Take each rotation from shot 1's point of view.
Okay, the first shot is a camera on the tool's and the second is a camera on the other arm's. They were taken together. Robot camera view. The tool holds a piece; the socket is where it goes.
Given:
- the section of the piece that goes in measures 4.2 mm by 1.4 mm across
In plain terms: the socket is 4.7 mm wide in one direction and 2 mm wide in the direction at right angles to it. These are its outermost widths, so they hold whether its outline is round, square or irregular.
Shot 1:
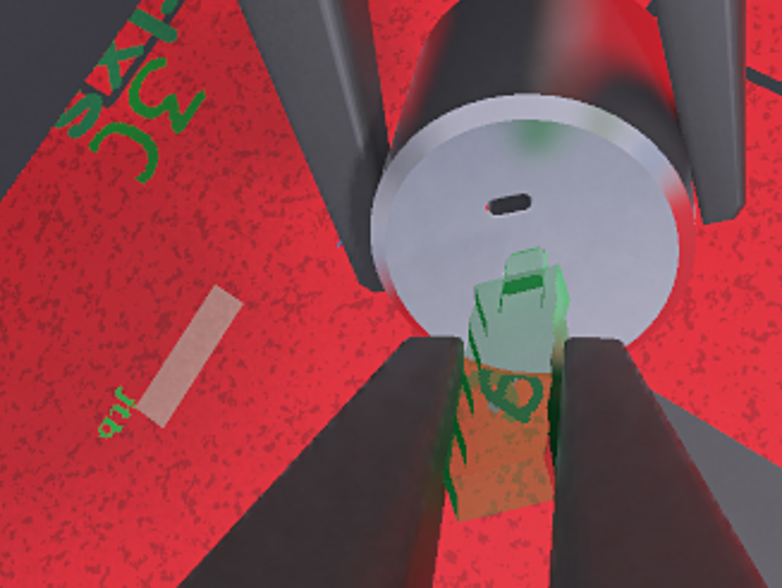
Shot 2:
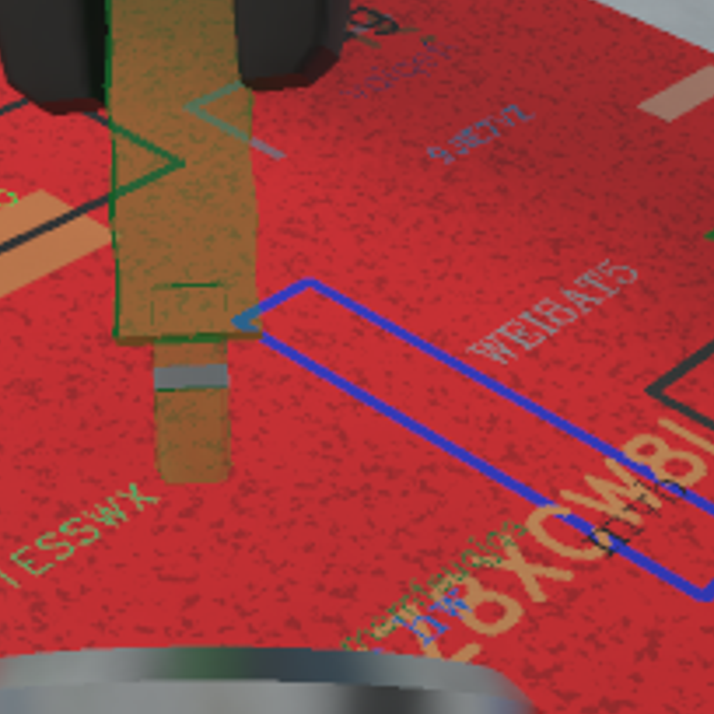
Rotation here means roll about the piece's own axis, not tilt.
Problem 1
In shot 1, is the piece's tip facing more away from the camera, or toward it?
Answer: away

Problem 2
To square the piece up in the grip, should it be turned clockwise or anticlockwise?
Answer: clockwise

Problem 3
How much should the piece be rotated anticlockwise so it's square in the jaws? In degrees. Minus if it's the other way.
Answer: -15
